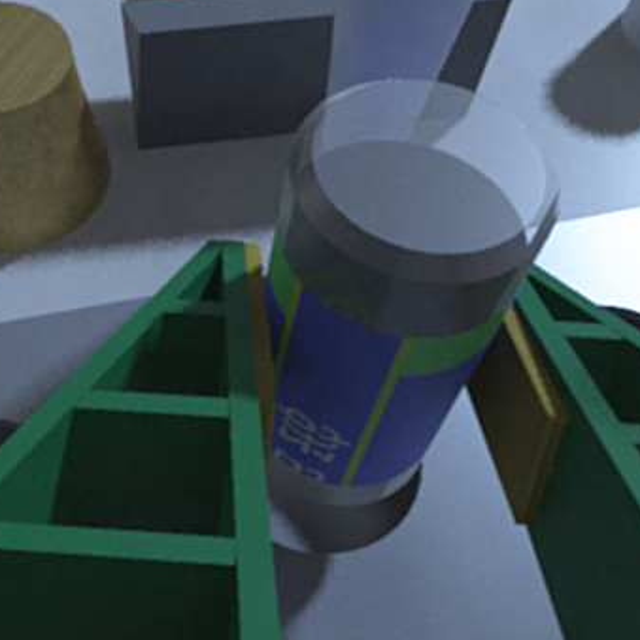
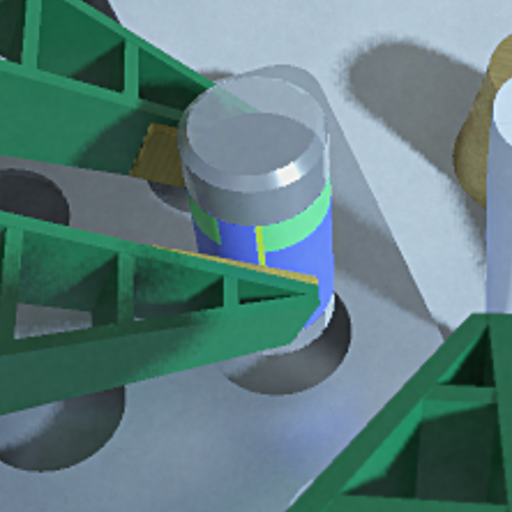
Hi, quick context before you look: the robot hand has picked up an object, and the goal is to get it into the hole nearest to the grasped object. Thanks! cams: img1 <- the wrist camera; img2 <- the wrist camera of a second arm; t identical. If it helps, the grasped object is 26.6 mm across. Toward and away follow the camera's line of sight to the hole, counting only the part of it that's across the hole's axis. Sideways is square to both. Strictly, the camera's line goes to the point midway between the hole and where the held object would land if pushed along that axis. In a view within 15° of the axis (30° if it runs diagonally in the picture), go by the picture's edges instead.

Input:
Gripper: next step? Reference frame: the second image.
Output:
It's lined up and straight, so guide it straight in.
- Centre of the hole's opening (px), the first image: (315, 450)
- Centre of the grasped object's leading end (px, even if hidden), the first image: (330, 423)
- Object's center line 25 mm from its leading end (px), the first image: (363, 335)
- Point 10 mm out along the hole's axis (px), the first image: (325, 422)
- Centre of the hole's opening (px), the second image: (278, 331)
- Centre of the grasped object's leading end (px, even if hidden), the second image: (272, 306)
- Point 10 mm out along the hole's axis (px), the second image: (276, 306)
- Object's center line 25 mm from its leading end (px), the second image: (264, 237)
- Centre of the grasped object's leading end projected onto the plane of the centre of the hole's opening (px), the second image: (275, 333)
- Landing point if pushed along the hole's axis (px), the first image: (319, 455)
